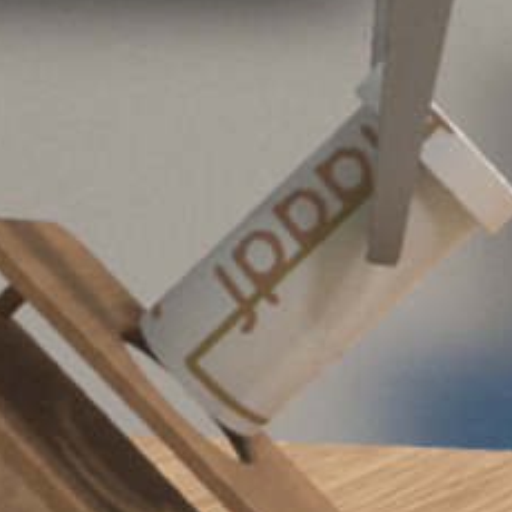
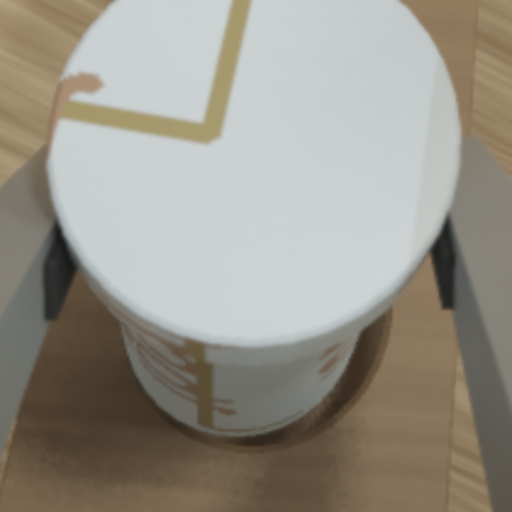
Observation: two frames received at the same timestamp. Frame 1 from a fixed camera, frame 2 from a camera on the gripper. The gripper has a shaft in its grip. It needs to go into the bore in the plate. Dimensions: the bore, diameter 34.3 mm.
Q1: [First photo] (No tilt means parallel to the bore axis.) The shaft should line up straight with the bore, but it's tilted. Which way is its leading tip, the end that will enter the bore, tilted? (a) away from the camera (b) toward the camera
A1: a
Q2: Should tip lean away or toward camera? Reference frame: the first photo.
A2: toward
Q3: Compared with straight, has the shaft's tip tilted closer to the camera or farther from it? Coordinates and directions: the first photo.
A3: Farther from the camera.
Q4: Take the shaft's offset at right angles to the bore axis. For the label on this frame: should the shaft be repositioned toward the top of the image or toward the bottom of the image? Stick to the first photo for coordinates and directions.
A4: Bottom
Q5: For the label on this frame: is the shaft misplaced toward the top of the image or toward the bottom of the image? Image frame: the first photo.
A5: Top
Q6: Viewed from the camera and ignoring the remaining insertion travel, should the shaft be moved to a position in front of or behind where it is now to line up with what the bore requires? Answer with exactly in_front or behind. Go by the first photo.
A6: in_front
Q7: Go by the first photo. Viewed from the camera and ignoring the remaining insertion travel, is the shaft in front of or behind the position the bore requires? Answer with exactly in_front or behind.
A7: behind
